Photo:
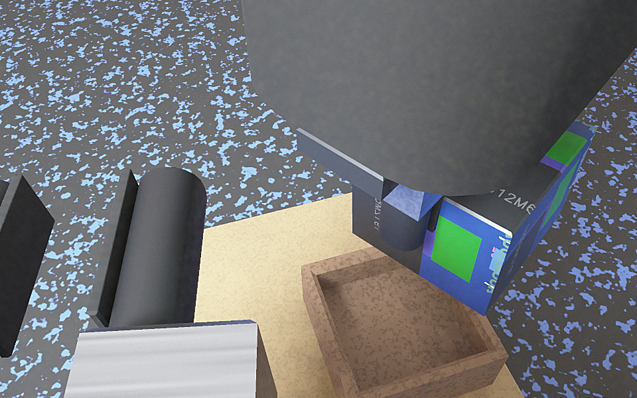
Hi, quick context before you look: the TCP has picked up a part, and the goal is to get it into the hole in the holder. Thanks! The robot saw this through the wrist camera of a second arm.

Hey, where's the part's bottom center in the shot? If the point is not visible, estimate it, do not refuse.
(455, 225)
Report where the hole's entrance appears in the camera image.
(398, 308)
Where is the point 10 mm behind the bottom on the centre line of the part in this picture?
(460, 205)
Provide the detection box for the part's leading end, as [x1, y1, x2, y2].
[355, 155, 556, 315]
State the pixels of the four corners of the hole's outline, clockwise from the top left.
(316, 272), (430, 241), (489, 347), (359, 389)
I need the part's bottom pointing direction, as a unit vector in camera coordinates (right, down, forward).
[0.05, 0.66, 0.75]
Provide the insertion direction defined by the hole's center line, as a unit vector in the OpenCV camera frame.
[0.01, 0.65, 0.76]
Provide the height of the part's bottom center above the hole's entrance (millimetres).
46 mm
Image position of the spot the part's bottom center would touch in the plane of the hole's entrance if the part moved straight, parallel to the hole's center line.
(434, 297)
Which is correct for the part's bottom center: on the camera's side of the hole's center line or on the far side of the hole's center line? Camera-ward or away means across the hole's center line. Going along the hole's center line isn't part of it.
Far side
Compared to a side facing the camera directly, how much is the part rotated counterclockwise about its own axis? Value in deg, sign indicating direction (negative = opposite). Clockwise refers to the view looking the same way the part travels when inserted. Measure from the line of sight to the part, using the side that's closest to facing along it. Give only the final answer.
-22
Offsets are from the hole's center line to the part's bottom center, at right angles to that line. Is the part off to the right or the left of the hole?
It's off to the right.
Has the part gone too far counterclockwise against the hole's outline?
Yes
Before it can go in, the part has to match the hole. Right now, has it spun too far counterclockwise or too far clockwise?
counterclockwise
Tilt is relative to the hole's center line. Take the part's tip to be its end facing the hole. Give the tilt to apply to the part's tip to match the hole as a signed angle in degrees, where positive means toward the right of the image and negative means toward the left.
-3°
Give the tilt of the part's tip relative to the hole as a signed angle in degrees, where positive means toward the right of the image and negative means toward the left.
+3°
